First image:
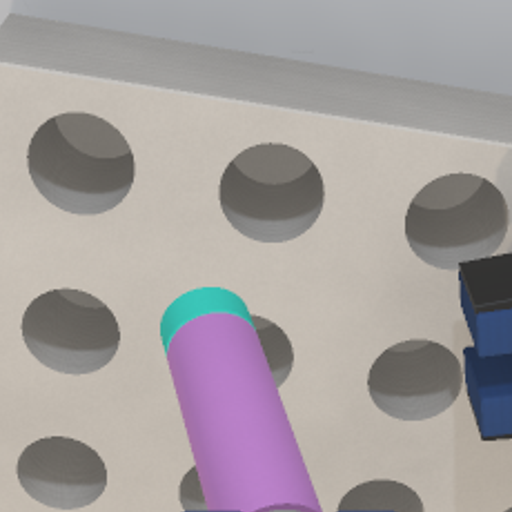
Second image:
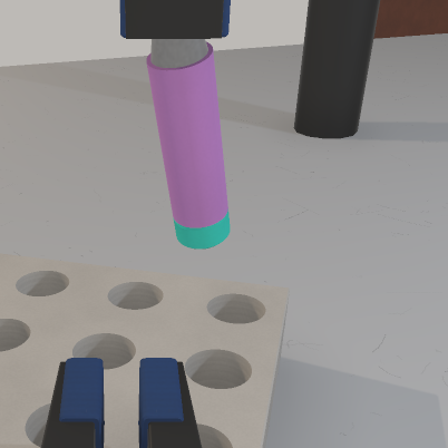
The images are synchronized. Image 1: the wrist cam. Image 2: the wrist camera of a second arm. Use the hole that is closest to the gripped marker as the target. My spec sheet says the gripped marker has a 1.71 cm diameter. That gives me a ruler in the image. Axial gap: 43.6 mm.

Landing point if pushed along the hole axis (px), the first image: (216, 226)
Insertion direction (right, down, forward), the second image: [0.02, 0.83, 0.55]
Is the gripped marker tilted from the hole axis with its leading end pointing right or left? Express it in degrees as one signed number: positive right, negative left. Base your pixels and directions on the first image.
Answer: -14.5
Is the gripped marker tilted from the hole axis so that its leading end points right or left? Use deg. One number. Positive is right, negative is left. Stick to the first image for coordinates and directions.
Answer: -14.5
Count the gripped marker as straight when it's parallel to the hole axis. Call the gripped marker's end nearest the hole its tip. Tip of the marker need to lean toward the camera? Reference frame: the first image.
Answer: No
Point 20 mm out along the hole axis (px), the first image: (270, 233)
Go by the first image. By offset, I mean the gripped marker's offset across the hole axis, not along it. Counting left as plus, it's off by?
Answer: 11 mm
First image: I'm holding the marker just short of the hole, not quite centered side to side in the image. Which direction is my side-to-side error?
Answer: Leftward.
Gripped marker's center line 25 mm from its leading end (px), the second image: (194, 166)
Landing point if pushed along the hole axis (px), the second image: (197, 346)
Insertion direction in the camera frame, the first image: [0.00, -0.58, 0.81]
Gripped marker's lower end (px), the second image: (203, 233)
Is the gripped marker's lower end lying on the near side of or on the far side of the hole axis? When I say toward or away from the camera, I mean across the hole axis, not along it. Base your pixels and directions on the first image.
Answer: Far side
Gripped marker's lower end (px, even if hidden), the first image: (204, 322)
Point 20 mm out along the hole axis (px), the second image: (221, 318)
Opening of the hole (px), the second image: (218, 368)
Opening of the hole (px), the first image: (271, 194)
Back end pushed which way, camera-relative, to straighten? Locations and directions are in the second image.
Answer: Away from the camera.
